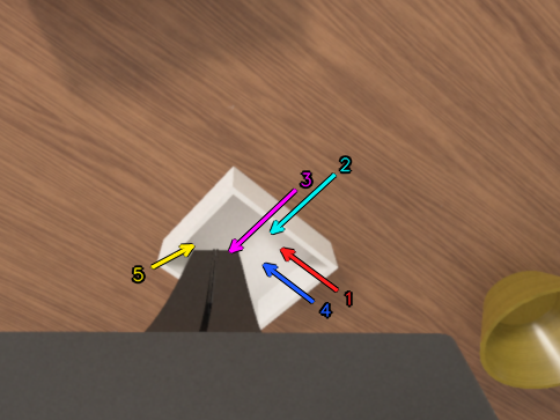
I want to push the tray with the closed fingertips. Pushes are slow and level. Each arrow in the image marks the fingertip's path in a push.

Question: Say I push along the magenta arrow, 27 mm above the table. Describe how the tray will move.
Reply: It slides, and turns counterclockwise by about 25° (seen from above).
